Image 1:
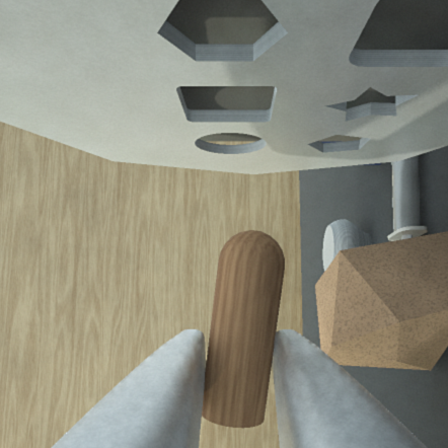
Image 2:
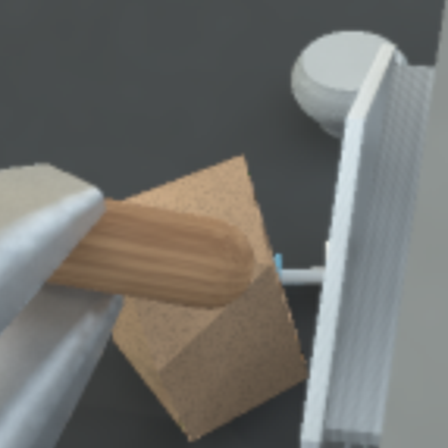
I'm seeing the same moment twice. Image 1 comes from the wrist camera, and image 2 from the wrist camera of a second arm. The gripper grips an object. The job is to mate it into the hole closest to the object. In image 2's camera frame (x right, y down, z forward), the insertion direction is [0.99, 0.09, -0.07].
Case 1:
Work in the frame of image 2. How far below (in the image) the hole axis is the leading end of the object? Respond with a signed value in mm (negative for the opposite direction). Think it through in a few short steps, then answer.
Tip at (253, 271), hole at (369, 254)
Gap along the axis ≈ 25.0 mm
Pushed straight in, it lands at (368, 281)
Its miss has a component of 27.4 px toward the bottom of the picture
Scale that way ≈ 4.73 px/mm
Offset = 27.4 / 4.73 = 5.8 mm
Answer: 5.8
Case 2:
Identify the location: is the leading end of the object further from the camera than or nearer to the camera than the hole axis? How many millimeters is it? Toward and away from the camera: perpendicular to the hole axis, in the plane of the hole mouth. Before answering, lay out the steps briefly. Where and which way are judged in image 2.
Image 2: tip at (253, 271), hole at (369, 254)
Image 1: tip at (255, 231), hole at (230, 144)
Let g be the gap along the axis, d the offset away from image 2's camera, and s the offset downward in image 2
s ≈ 5.8 mm
In image 2 it looks 24.5 mm out along the axis: 1.0 g - 0.09 d = 24.5
In image 1 it looks 7.4 mm across the axis (right is positive): 0.74 d + 0.68 s = 7.4
Solving: g = 24.9 mm, d = 4.7 mm
Answer: further, 4.7 mm
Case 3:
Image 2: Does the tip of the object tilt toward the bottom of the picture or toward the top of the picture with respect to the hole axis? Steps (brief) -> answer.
Tip at (253, 271)
30 mm back along its center line: (115, 246)
If it were straight, that would be at (116, 258)
The difference has a component of 11.3 px toward the top of the picture
At about 4.65 px/mm, that's 11.3 / 4.65 = 2.4 mm
Its back end leans asin(2.4 / 30) = 5° that way, so its tip points toward the bottom of the picture
Answer: down
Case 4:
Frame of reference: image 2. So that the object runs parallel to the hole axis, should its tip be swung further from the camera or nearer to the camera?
nearer
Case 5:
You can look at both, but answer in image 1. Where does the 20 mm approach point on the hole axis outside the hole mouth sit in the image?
(230, 214)
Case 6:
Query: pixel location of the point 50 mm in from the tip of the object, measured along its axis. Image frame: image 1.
(234, 394)
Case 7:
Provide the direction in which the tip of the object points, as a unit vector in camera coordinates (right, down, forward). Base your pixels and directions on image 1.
[0.12, -0.99, -0.10]
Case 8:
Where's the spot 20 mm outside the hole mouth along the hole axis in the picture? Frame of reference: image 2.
(275, 245)
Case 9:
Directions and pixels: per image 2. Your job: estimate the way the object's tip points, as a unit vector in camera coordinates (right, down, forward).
[0.98, 0.17, 0.02]
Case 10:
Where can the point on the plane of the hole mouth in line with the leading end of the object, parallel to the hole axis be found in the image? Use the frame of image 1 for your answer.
(256, 143)
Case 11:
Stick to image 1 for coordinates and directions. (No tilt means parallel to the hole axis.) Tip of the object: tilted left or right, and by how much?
Right by 7°
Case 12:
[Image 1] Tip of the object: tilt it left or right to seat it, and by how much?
Left by 7°
